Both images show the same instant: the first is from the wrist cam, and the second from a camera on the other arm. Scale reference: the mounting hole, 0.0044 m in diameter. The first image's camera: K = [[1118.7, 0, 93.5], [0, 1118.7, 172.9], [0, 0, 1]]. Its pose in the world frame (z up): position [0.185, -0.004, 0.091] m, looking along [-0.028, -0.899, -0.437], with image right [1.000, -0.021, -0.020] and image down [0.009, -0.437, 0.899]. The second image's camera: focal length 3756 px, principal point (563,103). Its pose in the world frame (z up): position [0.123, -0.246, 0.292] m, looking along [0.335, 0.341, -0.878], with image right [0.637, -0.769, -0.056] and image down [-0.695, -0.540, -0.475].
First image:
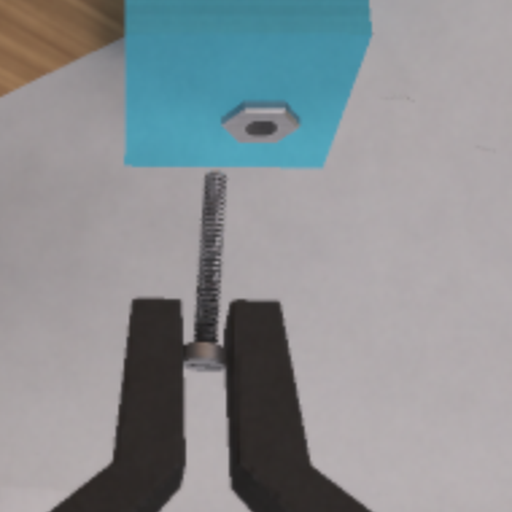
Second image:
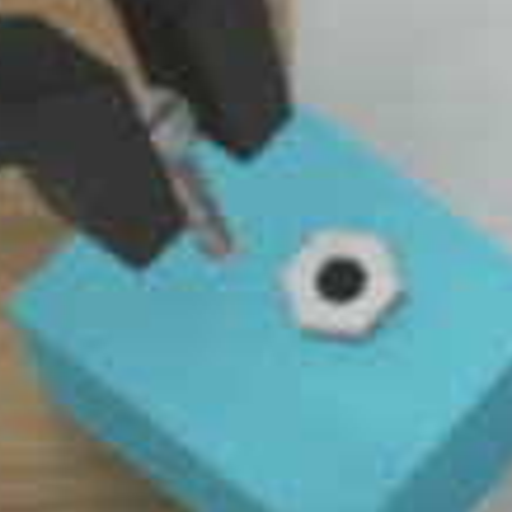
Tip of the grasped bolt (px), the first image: (215,175)
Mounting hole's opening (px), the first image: (261,128)
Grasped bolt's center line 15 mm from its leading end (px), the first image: (208,287)
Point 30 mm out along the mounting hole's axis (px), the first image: (272,345)
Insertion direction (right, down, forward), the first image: [0.02, -0.90, 0.44]
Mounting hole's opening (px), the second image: (340,279)
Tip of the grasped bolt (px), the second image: (219,249)
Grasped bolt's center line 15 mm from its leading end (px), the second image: (182,173)
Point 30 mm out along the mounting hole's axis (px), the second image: (296,103)
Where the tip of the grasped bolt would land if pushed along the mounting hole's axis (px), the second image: (236,301)
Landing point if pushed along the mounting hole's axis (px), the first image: (213,108)
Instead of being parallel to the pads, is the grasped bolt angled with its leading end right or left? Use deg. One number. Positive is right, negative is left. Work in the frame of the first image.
+5
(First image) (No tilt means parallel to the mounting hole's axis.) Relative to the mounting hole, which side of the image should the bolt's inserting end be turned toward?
Left
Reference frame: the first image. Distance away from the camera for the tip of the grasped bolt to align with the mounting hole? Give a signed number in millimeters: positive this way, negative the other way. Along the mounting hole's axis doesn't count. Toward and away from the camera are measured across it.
+6.1
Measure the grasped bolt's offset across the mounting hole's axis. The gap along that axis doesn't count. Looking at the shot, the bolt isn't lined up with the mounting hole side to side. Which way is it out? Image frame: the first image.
Left
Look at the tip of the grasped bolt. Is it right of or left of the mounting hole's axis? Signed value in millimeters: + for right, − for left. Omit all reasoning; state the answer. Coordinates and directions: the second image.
-8.6
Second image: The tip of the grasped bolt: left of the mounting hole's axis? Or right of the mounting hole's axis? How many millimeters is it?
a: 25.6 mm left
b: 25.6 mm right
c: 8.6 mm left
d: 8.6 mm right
c
